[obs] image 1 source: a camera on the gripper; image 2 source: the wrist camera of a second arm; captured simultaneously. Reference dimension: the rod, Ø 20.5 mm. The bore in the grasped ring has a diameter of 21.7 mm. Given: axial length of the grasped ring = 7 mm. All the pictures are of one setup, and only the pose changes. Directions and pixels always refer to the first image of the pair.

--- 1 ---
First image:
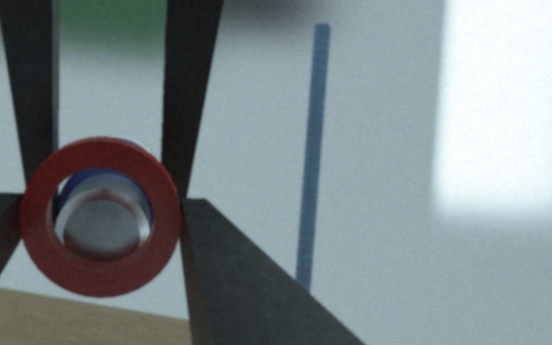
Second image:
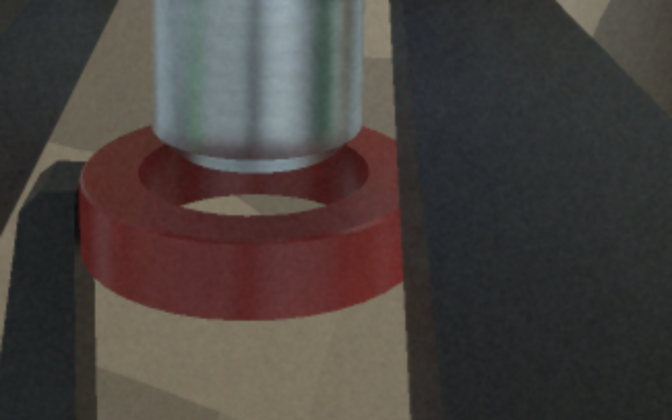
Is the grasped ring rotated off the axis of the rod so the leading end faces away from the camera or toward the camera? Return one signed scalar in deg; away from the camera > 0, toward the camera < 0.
0
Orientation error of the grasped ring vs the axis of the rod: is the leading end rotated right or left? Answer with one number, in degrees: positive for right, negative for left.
0
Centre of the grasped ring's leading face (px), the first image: x=102, y=212
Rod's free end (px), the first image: x=101, y=237
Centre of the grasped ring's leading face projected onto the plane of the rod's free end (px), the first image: x=102, y=212
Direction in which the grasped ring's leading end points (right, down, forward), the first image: [0.01, -0.19, 0.98]
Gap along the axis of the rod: 0.6 mm

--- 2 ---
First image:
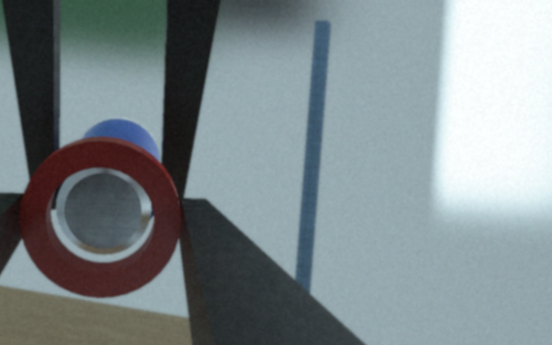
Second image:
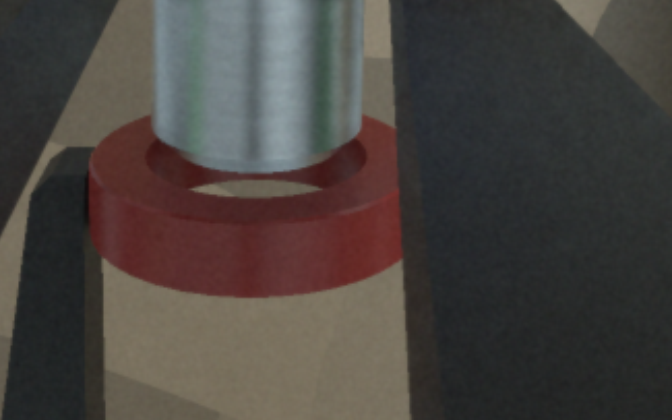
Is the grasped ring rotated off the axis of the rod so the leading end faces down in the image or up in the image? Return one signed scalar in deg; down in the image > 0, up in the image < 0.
0
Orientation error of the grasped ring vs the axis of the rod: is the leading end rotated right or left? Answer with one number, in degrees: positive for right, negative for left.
0
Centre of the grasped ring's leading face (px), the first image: x=102, y=212
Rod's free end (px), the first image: x=102, y=211
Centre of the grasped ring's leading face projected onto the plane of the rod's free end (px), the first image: x=102, y=211
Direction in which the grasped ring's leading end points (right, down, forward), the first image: [0.01, -0.19, 0.98]
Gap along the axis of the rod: 1.3 mm

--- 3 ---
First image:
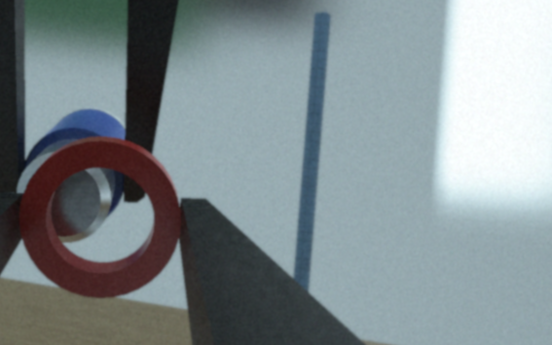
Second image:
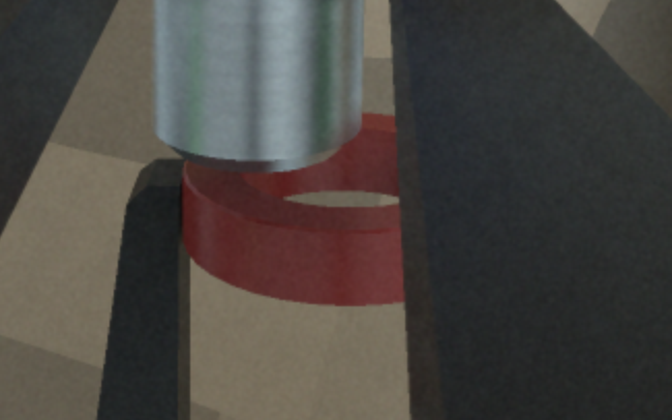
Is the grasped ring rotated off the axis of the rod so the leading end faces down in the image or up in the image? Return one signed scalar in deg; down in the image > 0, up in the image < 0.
1
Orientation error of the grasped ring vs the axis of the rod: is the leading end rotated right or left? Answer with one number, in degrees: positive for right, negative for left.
0
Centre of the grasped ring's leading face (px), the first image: x=102, y=212
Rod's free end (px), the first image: x=62, y=199
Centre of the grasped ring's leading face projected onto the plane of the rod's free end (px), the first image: x=103, y=209
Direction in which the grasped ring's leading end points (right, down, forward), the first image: [0.01, -0.19, 0.98]
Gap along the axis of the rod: 3.0 mm

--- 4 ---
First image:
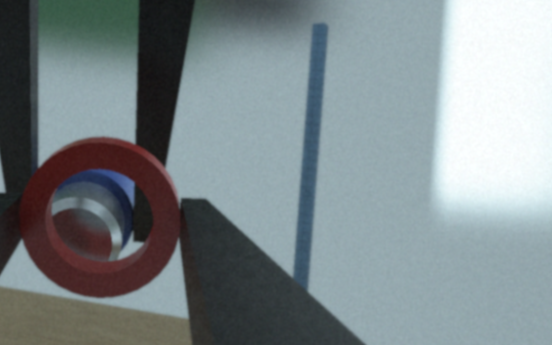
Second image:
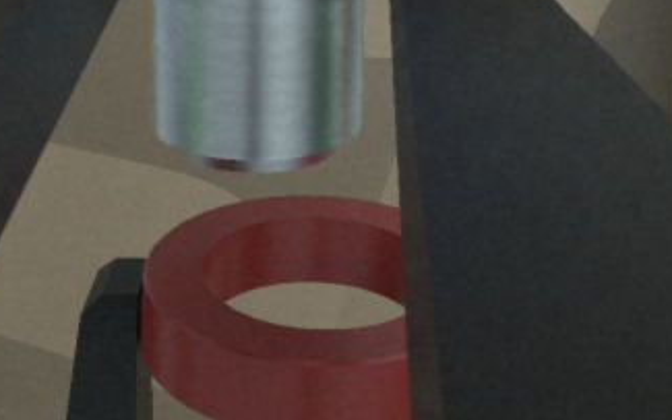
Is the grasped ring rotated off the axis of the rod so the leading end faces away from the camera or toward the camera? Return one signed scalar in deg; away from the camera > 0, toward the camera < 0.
-2
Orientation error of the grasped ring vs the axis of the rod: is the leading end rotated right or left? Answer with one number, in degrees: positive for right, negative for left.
1
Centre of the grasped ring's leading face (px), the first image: x=103, y=212
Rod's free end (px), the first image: x=75, y=243
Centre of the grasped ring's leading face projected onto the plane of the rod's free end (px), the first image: x=105, y=203
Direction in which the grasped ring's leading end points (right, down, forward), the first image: [0.04, -0.22, 0.97]
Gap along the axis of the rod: 8.8 mm

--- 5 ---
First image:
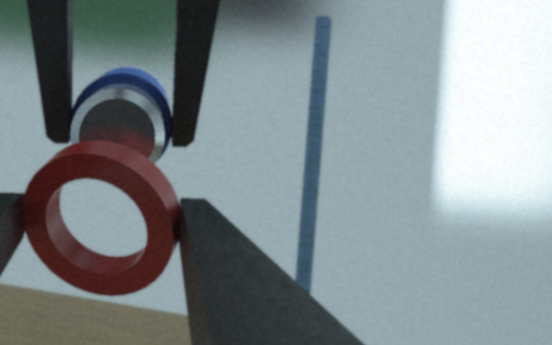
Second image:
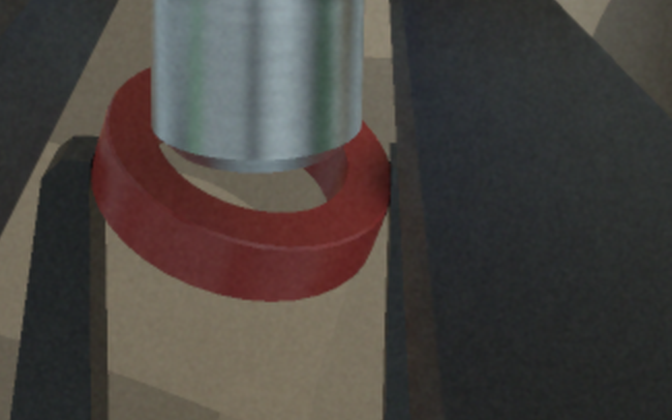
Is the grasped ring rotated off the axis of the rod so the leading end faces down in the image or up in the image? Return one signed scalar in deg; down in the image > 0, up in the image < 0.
-14
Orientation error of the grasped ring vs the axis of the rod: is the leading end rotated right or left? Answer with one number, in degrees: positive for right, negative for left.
17
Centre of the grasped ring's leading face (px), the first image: x=107, y=211
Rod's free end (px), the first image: x=117, y=137
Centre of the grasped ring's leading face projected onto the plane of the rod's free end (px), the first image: x=109, y=205
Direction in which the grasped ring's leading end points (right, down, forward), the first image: [0.29, -0.41, 0.86]
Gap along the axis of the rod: 6.1 mm

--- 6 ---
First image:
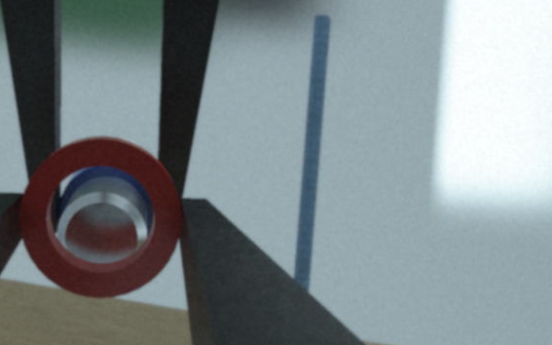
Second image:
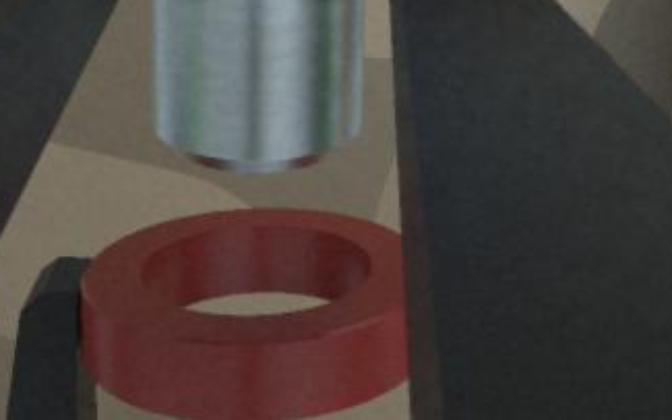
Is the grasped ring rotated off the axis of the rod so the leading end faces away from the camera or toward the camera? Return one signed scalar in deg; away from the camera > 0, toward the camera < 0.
4
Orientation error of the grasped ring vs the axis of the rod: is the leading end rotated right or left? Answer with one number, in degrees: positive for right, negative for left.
-1
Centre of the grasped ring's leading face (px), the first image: x=102, y=213
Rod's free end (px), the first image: x=101, y=238
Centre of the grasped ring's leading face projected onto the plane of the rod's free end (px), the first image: x=104, y=202
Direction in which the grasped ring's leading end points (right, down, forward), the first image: [-0.02, -0.14, 0.99]
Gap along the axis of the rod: 9.3 mm
